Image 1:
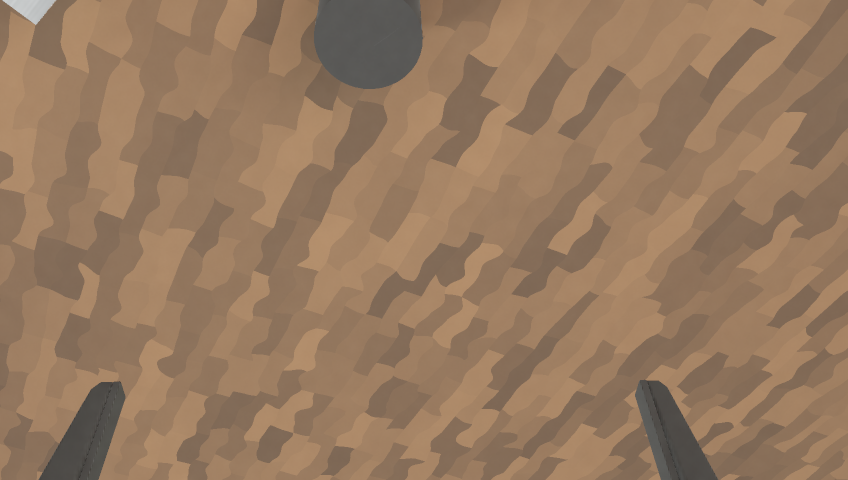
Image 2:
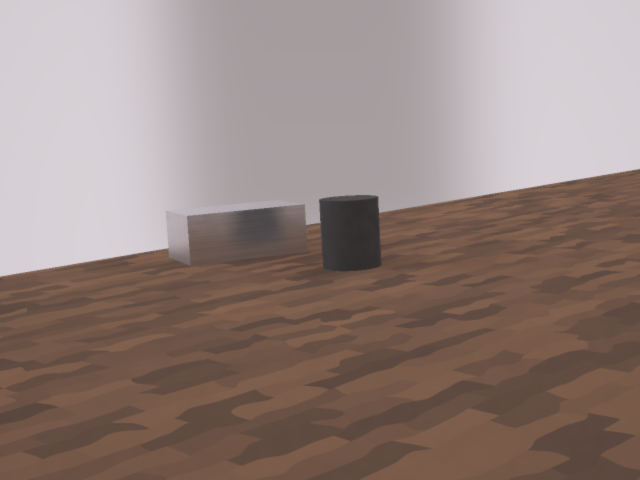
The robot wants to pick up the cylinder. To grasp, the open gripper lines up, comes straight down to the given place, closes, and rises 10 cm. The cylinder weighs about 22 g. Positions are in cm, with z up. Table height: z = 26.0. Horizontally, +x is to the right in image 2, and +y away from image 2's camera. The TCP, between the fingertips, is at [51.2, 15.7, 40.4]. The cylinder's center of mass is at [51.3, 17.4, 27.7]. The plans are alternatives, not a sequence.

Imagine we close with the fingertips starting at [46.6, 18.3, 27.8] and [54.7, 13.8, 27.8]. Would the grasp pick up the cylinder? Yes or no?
No

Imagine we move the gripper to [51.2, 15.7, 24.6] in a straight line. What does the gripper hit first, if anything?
The table

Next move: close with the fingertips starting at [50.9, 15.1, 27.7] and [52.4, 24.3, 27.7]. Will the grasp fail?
No

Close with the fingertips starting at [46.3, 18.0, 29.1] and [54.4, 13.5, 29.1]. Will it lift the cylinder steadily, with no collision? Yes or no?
No

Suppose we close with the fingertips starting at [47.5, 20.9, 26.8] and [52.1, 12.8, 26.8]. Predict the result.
It slips out as the fingers close.

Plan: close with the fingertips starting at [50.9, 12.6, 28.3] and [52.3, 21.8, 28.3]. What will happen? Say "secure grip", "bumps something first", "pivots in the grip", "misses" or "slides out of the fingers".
secure grip

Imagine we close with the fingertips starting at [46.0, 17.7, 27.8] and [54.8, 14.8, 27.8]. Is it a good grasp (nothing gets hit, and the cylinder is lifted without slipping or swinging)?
No

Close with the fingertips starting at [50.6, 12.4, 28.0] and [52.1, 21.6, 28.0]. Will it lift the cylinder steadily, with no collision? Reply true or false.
true

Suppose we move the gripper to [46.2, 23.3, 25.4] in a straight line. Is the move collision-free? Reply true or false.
false
